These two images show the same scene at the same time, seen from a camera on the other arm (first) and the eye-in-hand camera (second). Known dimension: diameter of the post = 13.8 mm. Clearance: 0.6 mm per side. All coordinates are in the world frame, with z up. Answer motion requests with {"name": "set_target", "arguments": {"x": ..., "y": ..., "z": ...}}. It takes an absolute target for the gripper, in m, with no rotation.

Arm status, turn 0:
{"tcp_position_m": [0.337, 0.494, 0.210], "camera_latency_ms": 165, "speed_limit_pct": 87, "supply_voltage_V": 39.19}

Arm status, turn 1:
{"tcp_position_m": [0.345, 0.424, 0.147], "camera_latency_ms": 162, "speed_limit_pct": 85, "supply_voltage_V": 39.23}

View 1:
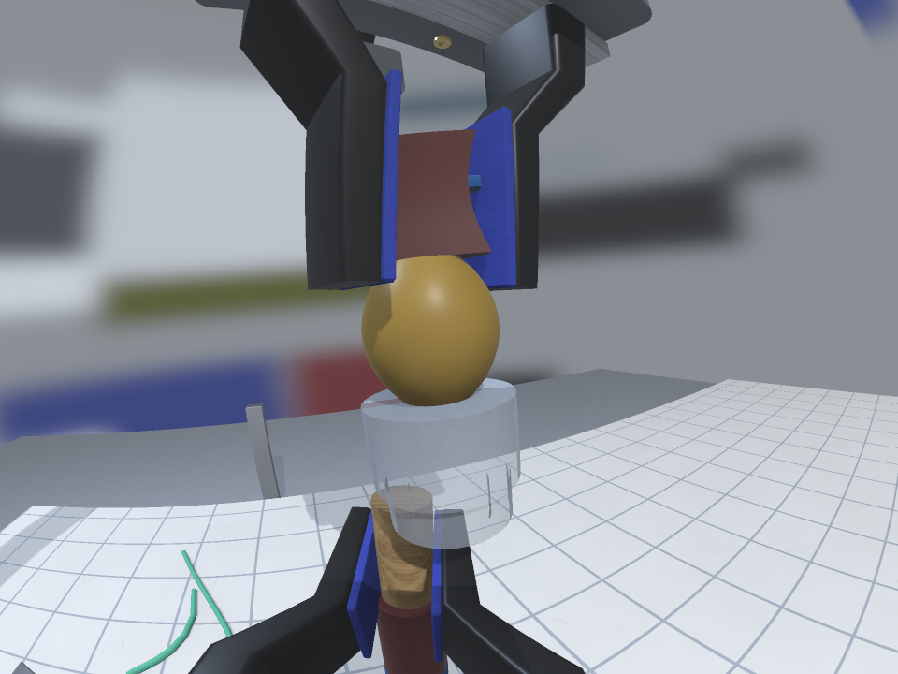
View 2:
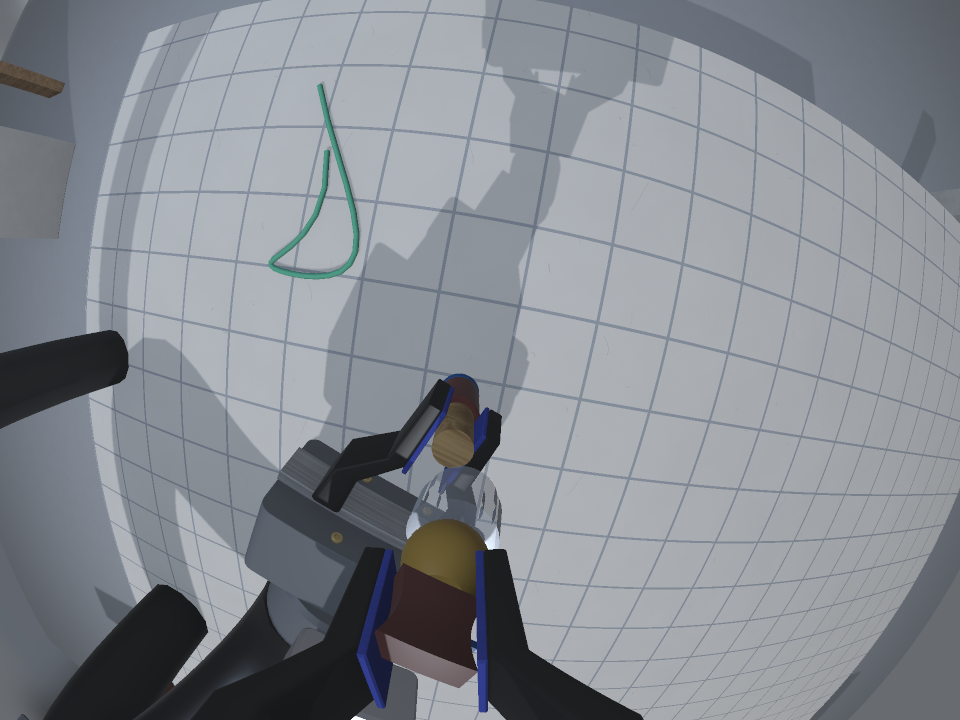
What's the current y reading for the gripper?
0.424
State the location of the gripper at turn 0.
[0.337, 0.494, 0.210]
